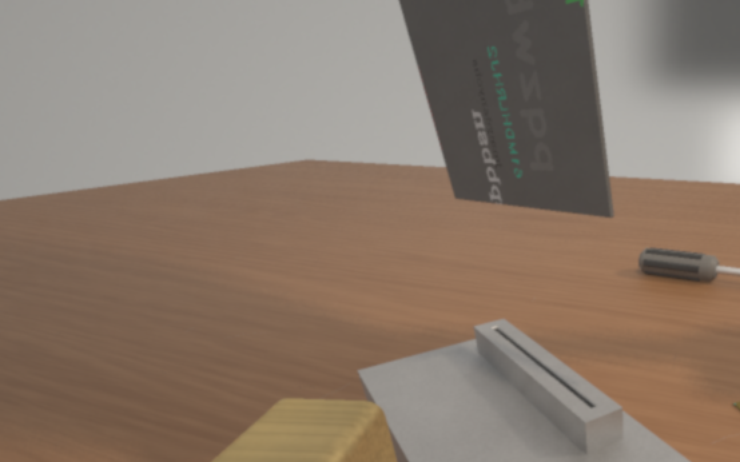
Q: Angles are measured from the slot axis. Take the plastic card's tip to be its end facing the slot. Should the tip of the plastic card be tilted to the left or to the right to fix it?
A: The tip should be tilted to the left.

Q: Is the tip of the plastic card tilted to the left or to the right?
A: The tip is tilted to the right.

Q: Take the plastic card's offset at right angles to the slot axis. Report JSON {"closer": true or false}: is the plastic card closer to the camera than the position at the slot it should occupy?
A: {"closer": true}

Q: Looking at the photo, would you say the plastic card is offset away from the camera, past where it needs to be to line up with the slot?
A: No

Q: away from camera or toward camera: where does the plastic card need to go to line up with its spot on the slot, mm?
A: away from camera, 5 mm
